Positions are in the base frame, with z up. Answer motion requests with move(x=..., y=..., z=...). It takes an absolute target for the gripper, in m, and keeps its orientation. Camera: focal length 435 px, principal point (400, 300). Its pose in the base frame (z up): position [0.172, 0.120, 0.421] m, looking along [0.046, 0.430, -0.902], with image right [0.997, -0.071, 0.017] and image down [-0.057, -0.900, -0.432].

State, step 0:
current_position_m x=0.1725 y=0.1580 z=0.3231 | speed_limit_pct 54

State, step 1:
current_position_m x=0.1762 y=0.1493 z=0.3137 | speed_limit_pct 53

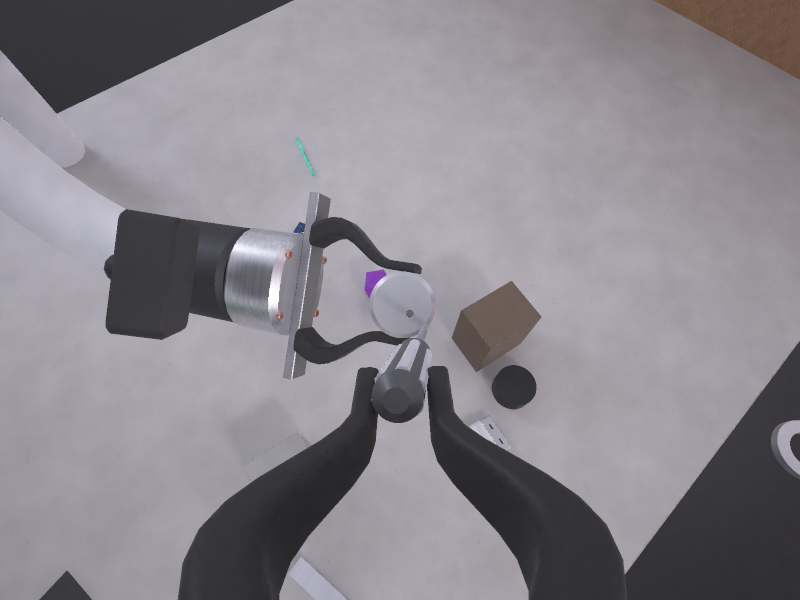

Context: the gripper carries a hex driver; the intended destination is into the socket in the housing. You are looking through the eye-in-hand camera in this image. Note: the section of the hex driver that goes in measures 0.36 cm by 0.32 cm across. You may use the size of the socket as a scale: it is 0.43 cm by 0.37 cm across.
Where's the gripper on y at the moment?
0.1493
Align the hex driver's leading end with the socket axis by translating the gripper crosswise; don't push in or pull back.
move(x=0.1685, y=0.1556, z=0.3161)
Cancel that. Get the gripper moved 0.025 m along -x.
move(x=0.1512, y=0.1493, z=0.3137)
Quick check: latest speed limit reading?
53%
